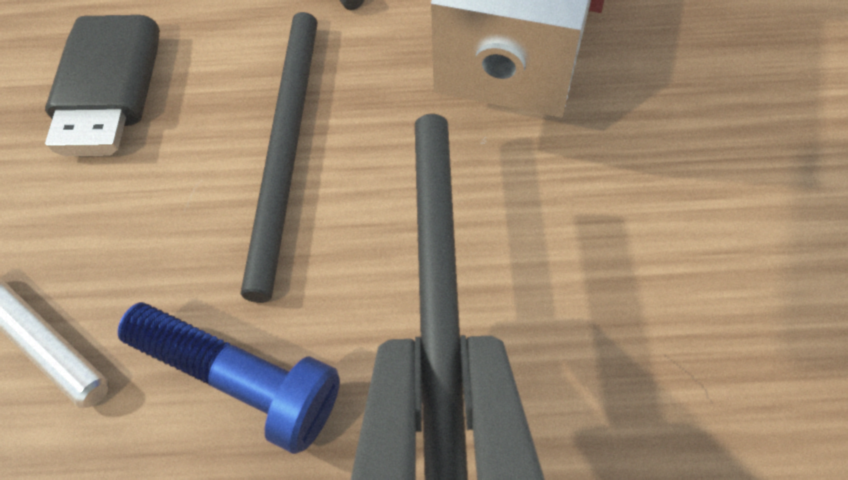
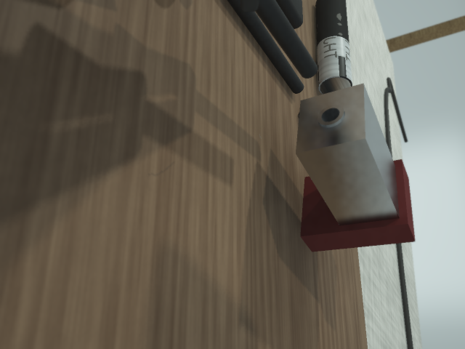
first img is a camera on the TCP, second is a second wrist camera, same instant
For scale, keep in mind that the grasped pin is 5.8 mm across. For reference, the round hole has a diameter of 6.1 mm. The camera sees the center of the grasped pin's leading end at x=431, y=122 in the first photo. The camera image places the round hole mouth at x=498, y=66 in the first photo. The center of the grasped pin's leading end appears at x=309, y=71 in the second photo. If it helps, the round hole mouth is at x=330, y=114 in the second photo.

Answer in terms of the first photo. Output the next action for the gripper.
Tilt the grasped pin's rear end 17° to the left and 4° further from the camera, pivoting on its tip. Move the grasped pin 8.2 mm to the right and 4.5 mm nearer to the camera. Then push it straight in.
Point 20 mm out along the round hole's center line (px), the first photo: x=471, y=157
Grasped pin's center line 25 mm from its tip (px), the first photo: x=436, y=249
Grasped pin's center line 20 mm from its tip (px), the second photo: x=284, y=34
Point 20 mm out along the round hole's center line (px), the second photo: x=308, y=68
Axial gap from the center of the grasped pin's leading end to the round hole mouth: 12.6 mm
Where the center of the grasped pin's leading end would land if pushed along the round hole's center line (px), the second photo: x=322, y=98
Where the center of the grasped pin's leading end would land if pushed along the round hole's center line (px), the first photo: x=449, y=68
